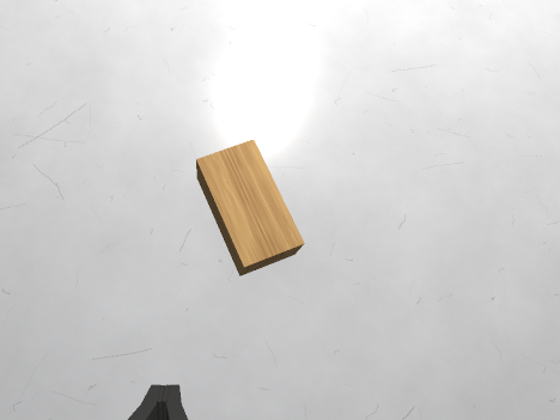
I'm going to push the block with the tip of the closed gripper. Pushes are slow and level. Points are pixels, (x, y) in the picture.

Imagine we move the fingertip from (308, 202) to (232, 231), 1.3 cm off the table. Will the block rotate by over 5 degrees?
Yes.
